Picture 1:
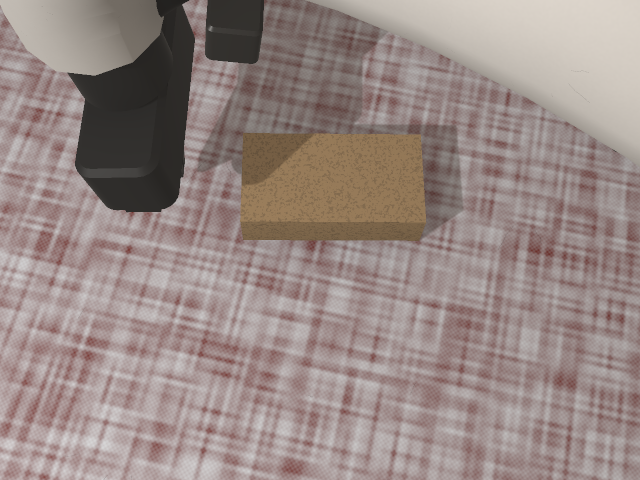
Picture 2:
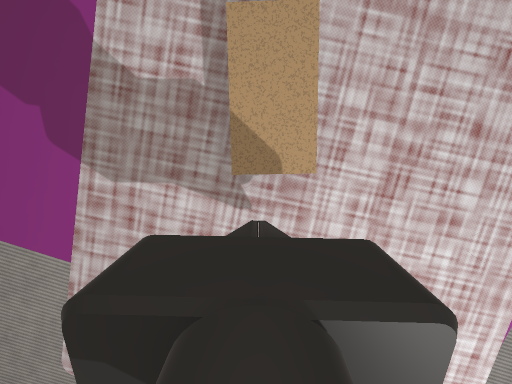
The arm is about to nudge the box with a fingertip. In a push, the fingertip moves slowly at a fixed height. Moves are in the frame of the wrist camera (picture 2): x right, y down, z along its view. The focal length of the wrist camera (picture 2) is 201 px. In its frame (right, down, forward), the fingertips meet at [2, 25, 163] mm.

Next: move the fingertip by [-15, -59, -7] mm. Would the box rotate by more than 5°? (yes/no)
yes

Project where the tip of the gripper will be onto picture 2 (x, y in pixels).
[239, 148]

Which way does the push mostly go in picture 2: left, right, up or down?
up
